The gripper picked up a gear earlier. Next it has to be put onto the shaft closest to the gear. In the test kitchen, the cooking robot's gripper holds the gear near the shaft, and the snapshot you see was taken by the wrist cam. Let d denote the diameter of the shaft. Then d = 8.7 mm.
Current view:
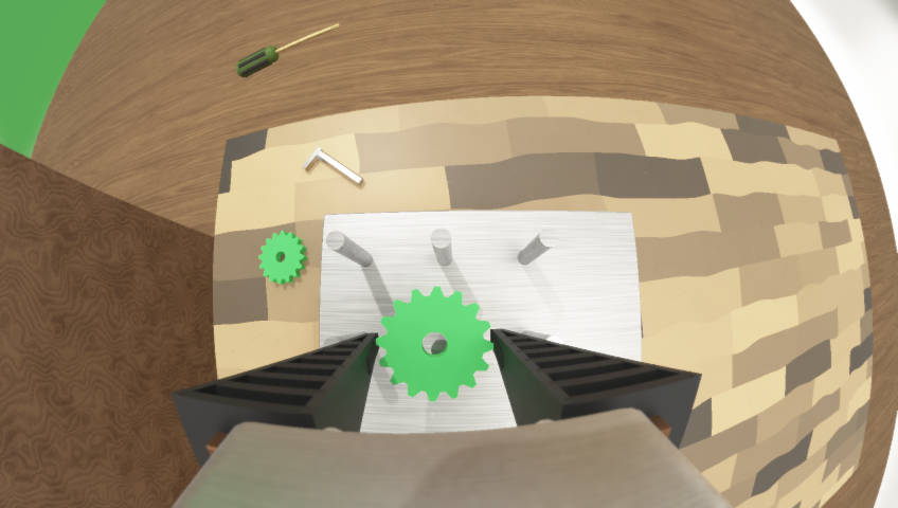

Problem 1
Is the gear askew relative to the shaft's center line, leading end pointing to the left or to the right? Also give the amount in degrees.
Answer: 4° left
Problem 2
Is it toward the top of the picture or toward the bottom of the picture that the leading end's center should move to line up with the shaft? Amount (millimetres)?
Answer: 4 mm down
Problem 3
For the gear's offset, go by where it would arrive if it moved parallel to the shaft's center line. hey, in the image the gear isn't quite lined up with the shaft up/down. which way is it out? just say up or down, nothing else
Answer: up
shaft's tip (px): [441, 350]
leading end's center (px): [434, 342]
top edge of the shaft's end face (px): [441, 339]
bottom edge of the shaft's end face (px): [441, 360]
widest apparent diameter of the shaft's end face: 22 px
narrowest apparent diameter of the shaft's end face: 21 px
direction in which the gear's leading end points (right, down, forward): [-0.05, 0.16, 0.99]
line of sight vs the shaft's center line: 6°
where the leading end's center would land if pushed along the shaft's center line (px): [435, 341]
